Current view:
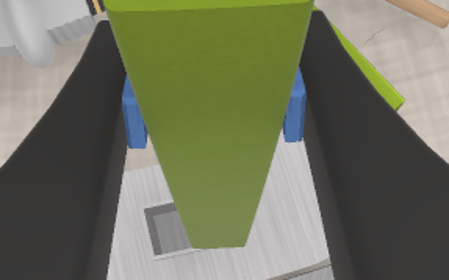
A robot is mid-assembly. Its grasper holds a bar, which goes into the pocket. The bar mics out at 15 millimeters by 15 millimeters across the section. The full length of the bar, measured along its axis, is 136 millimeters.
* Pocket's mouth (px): (174, 226)
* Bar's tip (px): (218, 223)
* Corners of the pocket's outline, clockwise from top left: (143, 208), (193, 197), (206, 244), (154, 255)
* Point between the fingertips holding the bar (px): (211, 37)
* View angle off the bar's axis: 9°
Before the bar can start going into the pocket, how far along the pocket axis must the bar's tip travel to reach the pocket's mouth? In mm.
Hard to tell from nearly end-on: roughly 0 to 15 mm. A side view would help.
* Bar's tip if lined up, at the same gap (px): (170, 223)
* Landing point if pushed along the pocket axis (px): (219, 226)
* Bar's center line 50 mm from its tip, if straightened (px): (205, 201)
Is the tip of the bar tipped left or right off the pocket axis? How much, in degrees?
Left, 3°
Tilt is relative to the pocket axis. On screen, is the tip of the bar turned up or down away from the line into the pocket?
down
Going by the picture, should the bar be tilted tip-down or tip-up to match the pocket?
tip-up
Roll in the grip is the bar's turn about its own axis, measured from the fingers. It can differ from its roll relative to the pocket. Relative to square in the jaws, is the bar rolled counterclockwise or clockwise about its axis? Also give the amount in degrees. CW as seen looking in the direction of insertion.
0°
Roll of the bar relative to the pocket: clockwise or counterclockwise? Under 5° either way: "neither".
Clockwise
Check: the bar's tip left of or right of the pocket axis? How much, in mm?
Right, 13 mm
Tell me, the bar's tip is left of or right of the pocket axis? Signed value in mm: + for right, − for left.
13
